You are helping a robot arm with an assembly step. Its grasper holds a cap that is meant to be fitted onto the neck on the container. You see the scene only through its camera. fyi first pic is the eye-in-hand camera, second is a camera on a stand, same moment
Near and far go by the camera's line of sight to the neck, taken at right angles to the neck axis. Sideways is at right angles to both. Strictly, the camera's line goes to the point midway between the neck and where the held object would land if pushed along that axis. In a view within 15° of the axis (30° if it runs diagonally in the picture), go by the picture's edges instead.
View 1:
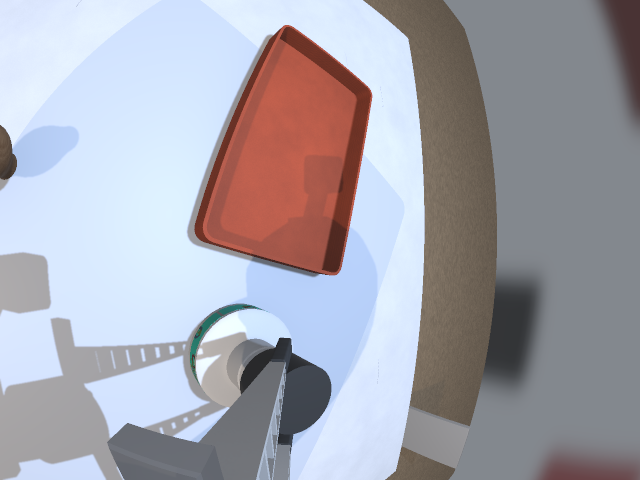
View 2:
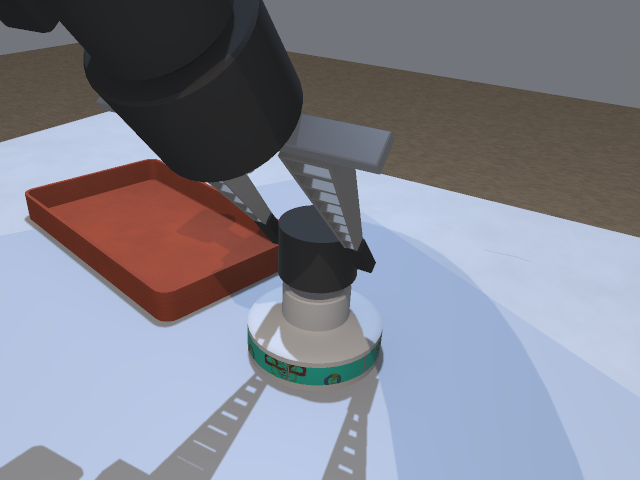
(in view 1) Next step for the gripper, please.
It's lined up and straight, so push it straight on.
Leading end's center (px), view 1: [271, 380]
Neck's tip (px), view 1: [265, 374]
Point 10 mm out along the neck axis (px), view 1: [273, 381]
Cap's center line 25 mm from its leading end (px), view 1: [296, 398]
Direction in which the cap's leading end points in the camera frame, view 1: [-0.64, 0.00, 0.77]
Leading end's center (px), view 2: [317, 271]
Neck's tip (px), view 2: [317, 284]
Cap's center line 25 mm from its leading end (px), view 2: [319, 230]
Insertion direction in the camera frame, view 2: [-0.05, 0.88, 0.48]
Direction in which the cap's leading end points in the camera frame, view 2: [-0.04, 0.88, 0.48]
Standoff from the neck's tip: 8 mm
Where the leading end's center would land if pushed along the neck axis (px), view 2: [316, 284]
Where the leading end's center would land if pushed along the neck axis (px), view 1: [265, 374]
